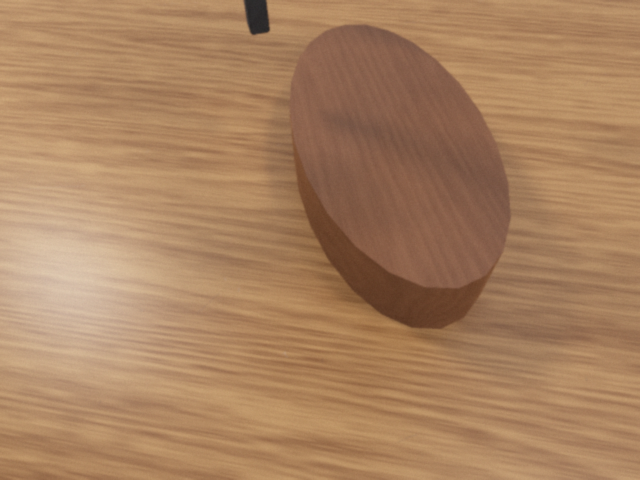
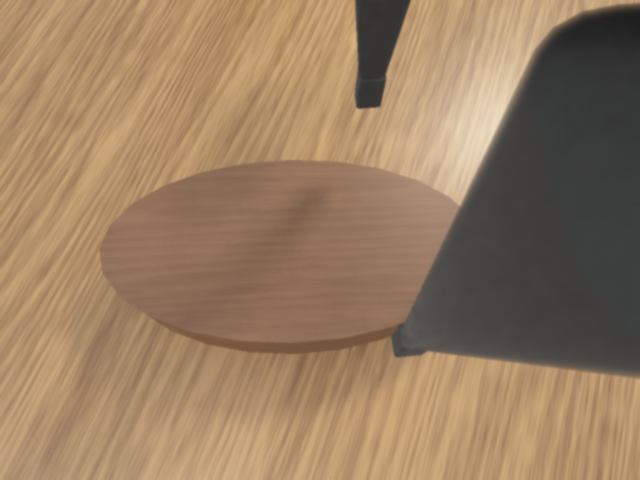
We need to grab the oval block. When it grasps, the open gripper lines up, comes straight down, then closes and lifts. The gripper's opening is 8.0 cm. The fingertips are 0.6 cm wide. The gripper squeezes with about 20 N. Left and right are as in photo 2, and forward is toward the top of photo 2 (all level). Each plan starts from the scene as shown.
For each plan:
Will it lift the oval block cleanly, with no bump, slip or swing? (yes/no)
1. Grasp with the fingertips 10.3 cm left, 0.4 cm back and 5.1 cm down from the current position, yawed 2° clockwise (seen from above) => no
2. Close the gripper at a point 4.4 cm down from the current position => yes
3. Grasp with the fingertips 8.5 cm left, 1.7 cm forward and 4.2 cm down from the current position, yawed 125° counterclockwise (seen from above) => no
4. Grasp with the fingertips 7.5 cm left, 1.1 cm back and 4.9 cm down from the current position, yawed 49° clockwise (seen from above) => no
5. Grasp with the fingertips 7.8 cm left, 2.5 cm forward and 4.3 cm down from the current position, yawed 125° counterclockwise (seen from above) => no
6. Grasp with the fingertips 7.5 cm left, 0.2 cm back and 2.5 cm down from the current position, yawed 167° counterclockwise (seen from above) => no
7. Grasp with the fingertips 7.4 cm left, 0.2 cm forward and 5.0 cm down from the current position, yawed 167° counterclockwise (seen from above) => yes
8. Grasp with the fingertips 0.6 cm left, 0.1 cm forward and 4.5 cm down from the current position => yes
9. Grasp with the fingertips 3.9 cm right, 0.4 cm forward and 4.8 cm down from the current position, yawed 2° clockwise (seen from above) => no
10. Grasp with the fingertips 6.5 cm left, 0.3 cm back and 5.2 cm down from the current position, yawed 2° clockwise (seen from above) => yes
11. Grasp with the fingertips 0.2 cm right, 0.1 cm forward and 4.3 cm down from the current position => yes
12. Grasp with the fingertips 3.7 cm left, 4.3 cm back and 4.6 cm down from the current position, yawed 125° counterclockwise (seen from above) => no
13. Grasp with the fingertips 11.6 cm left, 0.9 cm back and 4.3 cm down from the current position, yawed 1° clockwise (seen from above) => no
